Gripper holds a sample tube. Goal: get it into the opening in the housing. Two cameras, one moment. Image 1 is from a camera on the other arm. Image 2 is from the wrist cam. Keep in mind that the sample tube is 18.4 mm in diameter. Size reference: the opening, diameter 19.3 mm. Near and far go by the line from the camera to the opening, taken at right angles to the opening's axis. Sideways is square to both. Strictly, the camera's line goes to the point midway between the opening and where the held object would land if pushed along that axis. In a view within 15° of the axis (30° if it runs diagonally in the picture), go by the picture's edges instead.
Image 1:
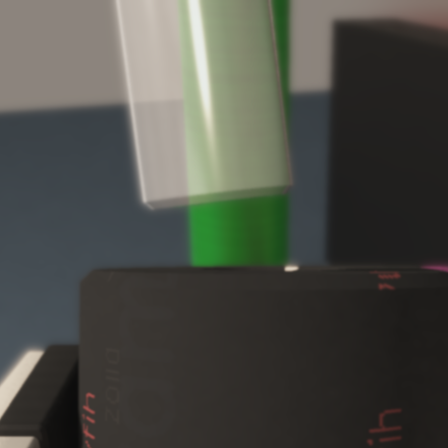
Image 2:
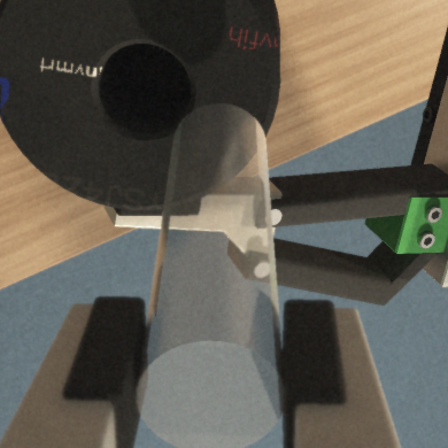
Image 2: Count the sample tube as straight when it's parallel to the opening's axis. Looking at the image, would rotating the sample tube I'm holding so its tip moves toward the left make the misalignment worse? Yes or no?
Yes
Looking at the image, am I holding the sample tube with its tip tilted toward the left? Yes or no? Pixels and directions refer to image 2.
Yes
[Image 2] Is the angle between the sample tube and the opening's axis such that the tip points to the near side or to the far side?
Near side
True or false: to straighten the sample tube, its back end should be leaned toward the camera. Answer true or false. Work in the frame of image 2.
true
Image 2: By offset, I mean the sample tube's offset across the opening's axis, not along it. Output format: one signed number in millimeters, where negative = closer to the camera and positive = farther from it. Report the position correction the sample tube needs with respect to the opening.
-2.0
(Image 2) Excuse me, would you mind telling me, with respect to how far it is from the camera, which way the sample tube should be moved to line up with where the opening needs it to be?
Nearer the camera
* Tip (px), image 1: x=220, y=202
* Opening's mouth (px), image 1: x=274, y=268
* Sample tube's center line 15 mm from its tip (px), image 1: x=204, y=80
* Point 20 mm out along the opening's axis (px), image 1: x=274, y=132
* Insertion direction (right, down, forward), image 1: [0.00, 1.00, -0.01]
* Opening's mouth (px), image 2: x=143, y=90
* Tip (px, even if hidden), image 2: x=219, y=143
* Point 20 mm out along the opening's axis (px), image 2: x=127, y=119
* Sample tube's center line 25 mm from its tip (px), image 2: x=217, y=208
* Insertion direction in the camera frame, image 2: [0.02, -0.35, 0.93]
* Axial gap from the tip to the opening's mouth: 8.6 mm
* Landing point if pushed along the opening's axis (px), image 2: x=222, y=130
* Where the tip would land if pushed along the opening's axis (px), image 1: x=220, y=271
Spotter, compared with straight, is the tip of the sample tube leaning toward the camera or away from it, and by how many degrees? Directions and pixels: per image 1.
Away from the camera, 3°
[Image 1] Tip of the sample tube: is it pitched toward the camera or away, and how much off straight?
Away, 3°
